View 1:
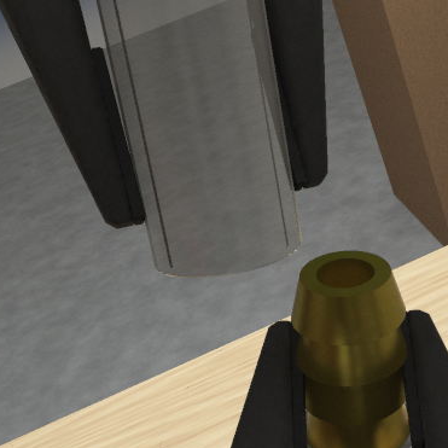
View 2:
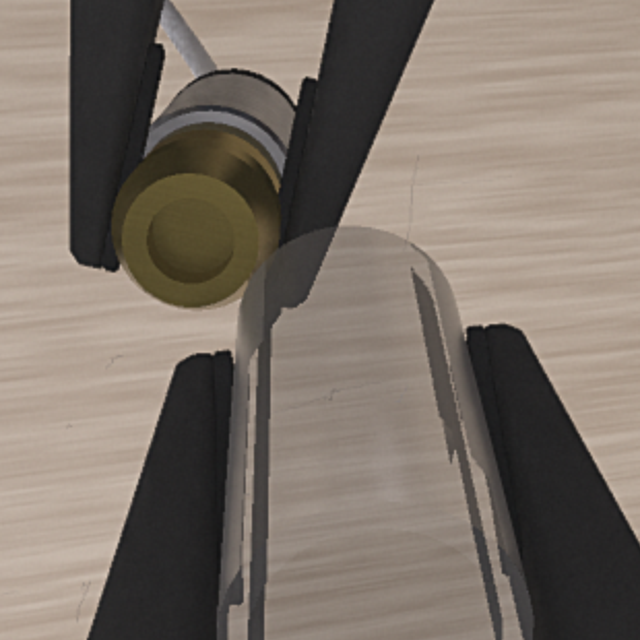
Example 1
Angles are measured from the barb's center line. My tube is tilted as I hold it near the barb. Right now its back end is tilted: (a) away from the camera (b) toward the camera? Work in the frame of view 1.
a
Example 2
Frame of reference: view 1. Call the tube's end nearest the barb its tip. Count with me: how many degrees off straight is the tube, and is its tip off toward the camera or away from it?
11.2 degrees, toward the camera.
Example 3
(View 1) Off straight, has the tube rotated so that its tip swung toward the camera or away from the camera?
Toward the camera
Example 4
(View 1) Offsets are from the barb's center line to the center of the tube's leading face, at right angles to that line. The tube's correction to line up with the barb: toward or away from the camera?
Toward
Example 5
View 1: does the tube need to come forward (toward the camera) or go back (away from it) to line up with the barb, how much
forward, 5.6 mm
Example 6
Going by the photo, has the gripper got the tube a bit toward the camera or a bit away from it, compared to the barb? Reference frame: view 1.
A bit away from the camera, 5.6 mm.
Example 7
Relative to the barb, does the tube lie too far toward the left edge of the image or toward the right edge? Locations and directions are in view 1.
It lies too far toward the left edge.
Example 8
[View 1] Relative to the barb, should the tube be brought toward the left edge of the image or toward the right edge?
It should be brought toward the right edge.
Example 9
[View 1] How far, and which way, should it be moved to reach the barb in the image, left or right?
15.4 mm right
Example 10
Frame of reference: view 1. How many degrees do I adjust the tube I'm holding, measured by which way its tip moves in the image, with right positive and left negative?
-2.6°
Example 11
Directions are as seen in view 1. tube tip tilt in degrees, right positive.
2.6
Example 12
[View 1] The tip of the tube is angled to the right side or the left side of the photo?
It is angled to the right side.
